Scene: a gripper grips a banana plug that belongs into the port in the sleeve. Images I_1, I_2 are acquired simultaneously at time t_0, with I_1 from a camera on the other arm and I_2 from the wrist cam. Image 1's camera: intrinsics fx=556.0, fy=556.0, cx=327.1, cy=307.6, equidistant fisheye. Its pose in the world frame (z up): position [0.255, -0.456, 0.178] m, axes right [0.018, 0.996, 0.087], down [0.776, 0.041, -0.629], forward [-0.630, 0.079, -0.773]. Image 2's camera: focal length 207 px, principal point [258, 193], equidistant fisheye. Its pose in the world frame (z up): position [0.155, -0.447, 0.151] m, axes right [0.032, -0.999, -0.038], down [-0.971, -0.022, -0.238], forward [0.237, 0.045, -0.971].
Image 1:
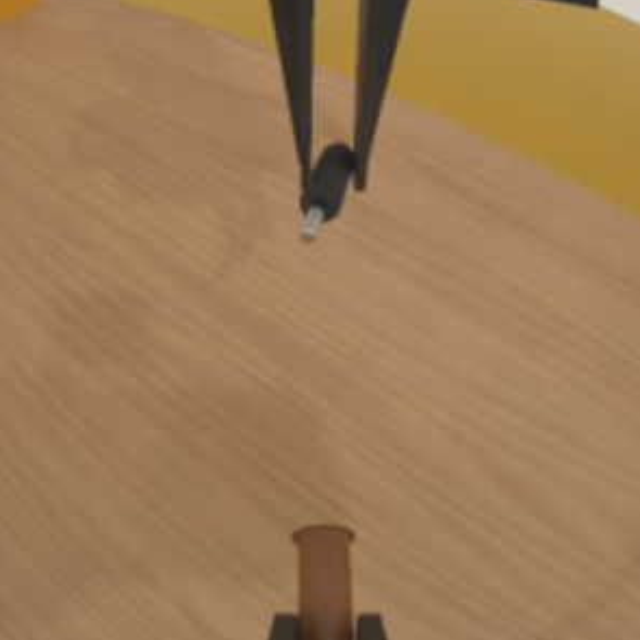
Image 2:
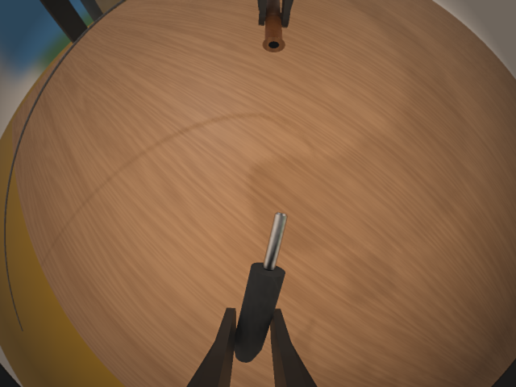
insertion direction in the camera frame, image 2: [0.03, -0.99, 0.10]
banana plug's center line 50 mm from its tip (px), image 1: [337, 160]

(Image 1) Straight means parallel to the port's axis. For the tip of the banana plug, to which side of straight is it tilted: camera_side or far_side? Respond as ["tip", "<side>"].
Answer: ["tip", "camera_side"]

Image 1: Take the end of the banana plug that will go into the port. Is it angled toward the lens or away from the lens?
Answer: Toward the lens
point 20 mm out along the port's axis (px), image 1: [320, 428]
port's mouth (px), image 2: [273, 44]
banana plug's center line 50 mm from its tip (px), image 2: [248, 343]

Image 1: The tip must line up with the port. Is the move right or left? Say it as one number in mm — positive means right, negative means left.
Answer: +2

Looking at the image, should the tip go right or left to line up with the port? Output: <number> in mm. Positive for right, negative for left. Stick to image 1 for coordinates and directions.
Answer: +2

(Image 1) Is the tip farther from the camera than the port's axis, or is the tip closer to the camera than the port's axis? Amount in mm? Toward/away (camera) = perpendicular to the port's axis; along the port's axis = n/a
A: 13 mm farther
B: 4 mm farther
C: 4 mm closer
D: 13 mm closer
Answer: C

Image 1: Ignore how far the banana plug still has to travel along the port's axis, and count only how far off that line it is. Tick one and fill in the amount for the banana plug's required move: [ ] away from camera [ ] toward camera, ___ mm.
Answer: Away from camera, 4 mm
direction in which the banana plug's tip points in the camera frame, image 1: [-0.15, 0.58, -0.80]
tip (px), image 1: [306, 237]
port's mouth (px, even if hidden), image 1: [323, 537]
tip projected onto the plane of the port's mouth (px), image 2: [279, 38]
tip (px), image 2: [281, 212]
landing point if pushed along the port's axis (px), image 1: [309, 527]

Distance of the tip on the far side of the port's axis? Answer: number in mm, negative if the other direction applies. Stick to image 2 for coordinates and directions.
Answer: -4

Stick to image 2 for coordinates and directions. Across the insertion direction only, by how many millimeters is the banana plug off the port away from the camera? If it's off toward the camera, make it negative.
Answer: -4 mm
